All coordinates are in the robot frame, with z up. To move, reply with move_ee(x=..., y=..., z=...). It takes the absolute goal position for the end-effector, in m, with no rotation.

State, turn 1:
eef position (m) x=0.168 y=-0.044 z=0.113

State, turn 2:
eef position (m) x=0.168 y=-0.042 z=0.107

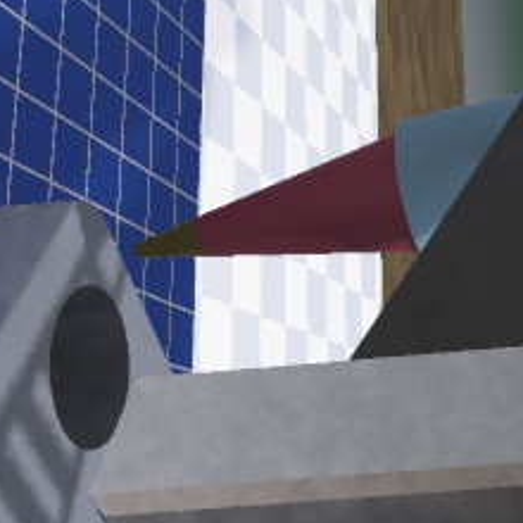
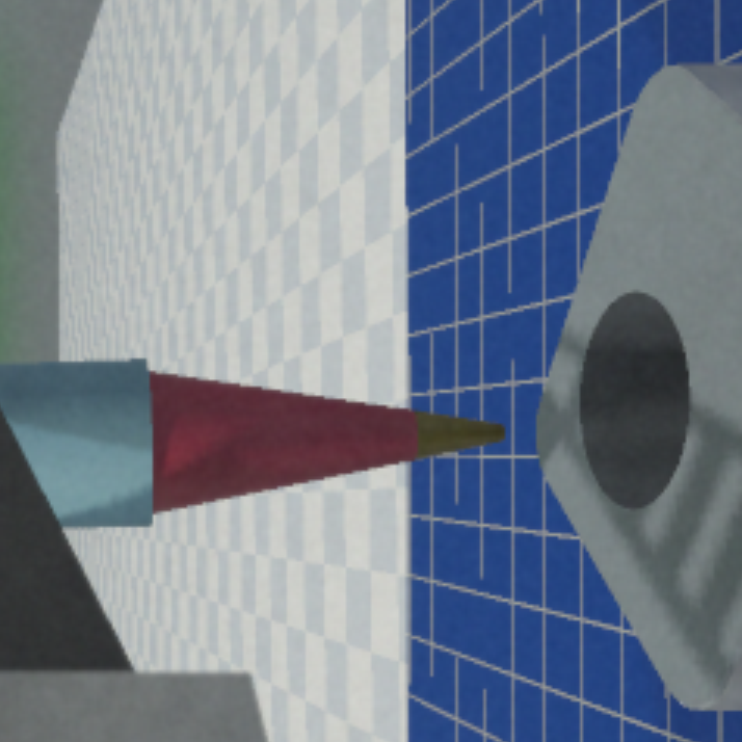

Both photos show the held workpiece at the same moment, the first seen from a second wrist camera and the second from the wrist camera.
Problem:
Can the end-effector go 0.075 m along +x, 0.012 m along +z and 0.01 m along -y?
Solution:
move_ee(x=0.243, y=-0.052, z=0.119)
